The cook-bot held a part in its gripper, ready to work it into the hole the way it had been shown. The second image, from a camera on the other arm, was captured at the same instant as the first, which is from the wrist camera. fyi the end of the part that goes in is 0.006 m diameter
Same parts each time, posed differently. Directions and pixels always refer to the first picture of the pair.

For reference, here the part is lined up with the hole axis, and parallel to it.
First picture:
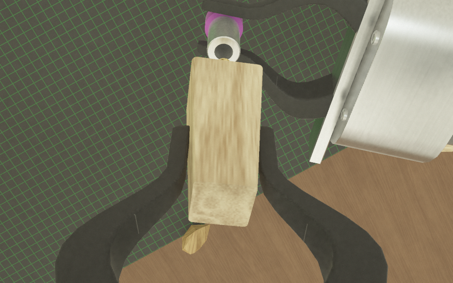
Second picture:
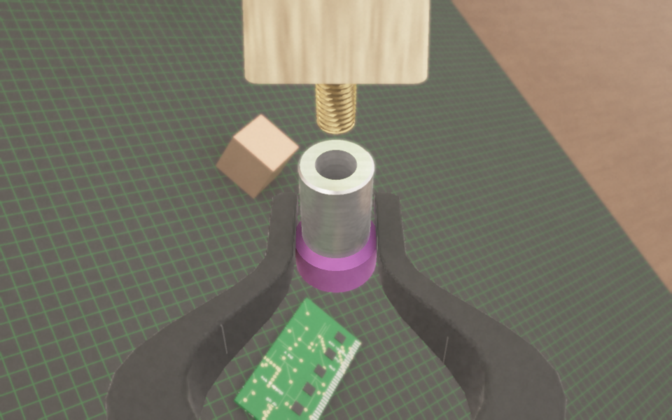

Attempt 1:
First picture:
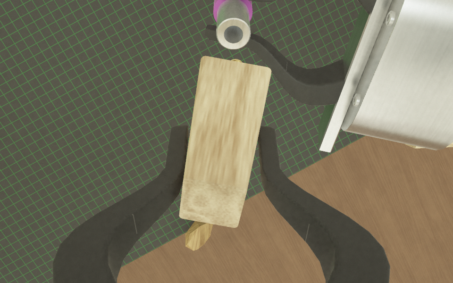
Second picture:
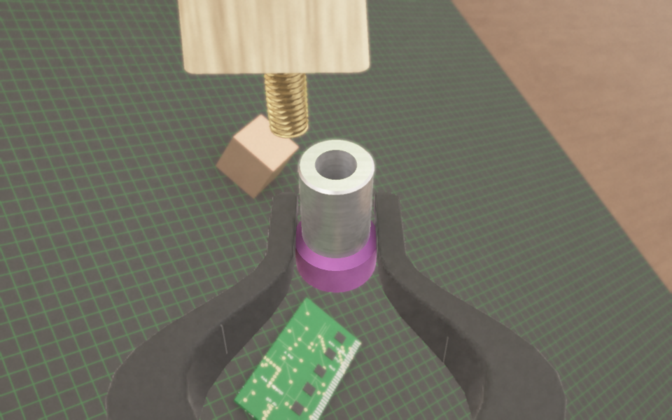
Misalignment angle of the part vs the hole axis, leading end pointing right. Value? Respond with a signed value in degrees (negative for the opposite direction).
6
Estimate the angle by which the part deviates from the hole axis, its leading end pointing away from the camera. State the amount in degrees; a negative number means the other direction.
0
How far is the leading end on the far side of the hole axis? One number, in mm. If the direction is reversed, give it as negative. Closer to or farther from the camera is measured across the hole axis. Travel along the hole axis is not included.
7.3

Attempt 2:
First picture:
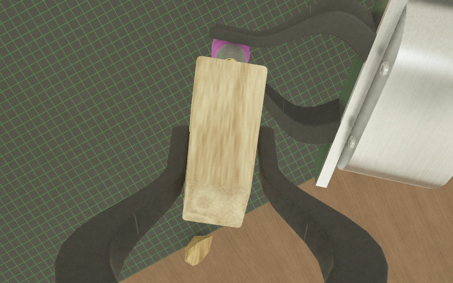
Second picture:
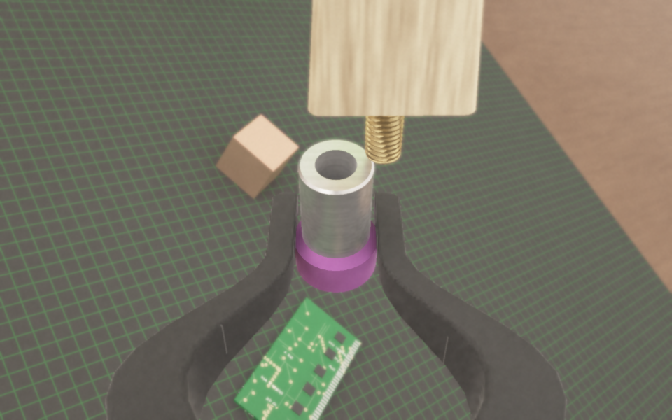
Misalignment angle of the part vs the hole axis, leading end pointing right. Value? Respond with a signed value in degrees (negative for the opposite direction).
4
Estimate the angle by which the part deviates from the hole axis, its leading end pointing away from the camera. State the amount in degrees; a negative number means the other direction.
0
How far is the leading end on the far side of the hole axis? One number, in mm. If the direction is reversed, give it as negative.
-7.8
